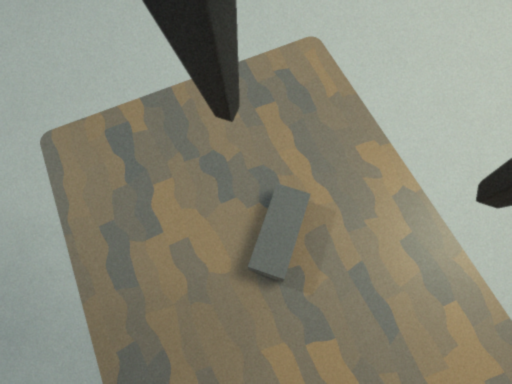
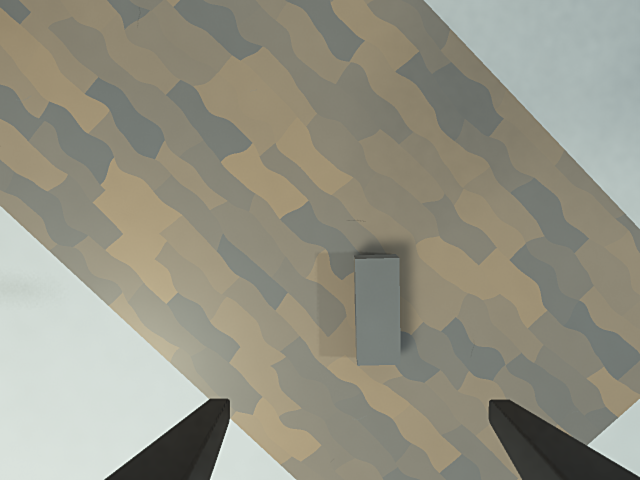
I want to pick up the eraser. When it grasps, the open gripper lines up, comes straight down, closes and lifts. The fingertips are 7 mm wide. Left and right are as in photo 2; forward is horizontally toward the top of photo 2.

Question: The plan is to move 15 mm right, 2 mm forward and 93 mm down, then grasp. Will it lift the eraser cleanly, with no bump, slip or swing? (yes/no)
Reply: no
